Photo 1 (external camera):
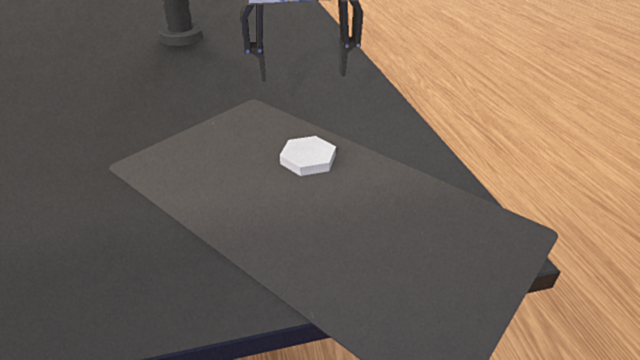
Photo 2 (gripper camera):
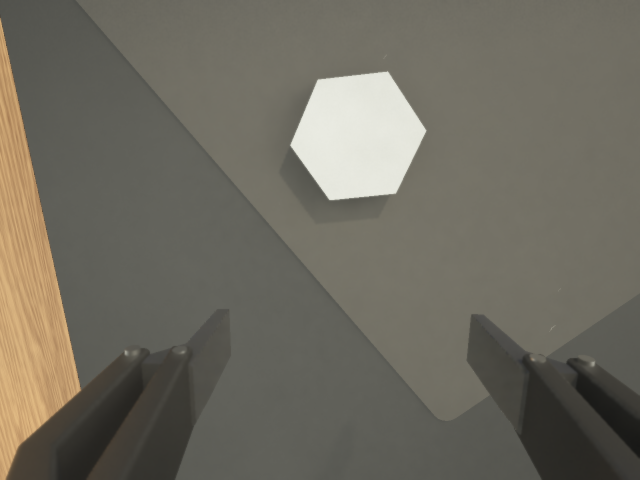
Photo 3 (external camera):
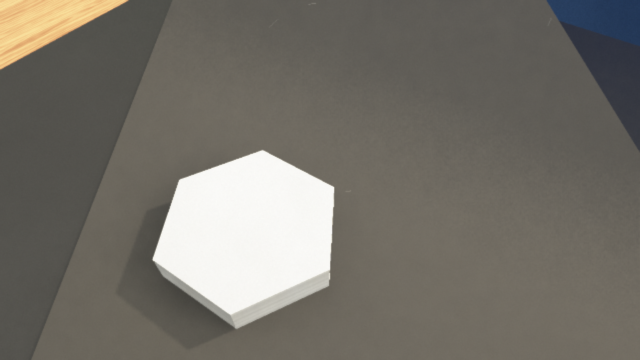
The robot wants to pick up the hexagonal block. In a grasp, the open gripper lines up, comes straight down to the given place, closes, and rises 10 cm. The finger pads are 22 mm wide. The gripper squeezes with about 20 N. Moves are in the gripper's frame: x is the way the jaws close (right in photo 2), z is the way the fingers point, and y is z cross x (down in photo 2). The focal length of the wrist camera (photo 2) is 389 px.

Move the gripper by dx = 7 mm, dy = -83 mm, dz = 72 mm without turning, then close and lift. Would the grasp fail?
No.

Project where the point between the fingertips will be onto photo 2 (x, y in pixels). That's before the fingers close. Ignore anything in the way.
(358, 142)

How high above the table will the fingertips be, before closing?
8 mm
